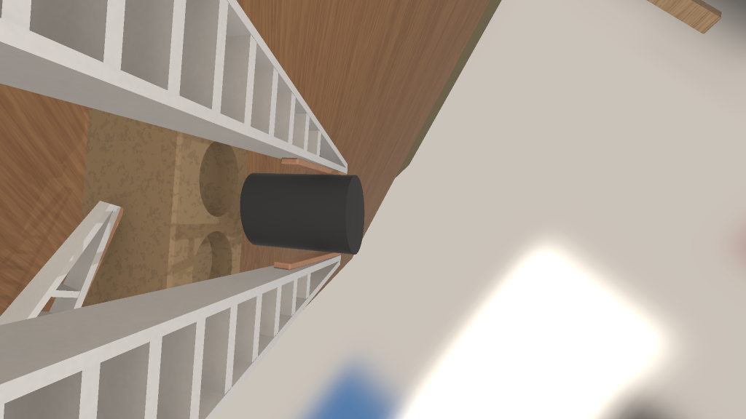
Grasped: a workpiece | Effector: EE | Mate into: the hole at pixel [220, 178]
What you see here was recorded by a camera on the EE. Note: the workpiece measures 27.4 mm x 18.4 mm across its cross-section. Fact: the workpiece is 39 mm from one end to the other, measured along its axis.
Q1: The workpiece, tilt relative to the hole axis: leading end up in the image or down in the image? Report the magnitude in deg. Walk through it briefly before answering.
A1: Leading end at [256, 209]
30 mm back along its center line: [331, 214]
If it were straight, that would be at [329, 216]
The difference has a component of 2.0 px up in the image
At about 2.91 px/mm, that's 2.0 / 2.91 = 0.7 mm
Its tail end leans asin(0.7 / 30) = 1° that way, so its leading end points down in the image
So: down, 1°
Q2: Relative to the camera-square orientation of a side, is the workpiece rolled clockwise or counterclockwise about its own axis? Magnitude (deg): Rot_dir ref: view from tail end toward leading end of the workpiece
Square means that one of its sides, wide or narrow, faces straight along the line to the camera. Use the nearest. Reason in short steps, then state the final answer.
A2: Across its leading end, its midline runs from [252, 173] to [259, 244]
Square to the camera, that would run from [258, 173] to [254, 245]
So it's rolled about 15° counterclockwise
So: counterclockwise, 15°
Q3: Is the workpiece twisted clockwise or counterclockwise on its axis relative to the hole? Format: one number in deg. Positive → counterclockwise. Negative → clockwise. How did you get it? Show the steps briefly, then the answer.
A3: Across its leading end, its midline runs from [252, 173] to [259, 244]
Matched to the hole, that would run from [258, 173] to [254, 245]
So it's rolled about 14° counterclockwise
So: 14
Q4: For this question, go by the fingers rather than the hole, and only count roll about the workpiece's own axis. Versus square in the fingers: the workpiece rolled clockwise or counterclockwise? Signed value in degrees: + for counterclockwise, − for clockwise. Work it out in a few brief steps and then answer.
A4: Across its leading end, its midline runs from [252, 173] to [259, 244]
Square in the fingers, that would run from [258, 173] to [254, 245]
So it's rolled about 14° counterclockwise
So: 14
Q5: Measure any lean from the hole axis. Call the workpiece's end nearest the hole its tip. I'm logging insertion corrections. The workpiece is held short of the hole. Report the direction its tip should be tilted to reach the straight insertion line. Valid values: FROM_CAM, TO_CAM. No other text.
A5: FROM_CAM
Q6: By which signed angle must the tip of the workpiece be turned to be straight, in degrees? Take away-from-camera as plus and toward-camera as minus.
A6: +2°
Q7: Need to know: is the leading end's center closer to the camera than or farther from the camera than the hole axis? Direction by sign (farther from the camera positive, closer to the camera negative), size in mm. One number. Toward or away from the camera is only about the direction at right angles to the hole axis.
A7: 7.7
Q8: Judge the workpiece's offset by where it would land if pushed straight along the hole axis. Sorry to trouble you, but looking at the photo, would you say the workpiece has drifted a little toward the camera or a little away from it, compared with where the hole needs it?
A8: away
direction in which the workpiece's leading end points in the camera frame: [-0.95, -0.05, 0.30]
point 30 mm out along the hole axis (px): [292, 182]
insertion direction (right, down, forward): [-0.94, -0.07, 0.33]
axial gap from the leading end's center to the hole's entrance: 10.6 mm
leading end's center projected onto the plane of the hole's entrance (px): [233, 207]
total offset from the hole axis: 12.9 mm
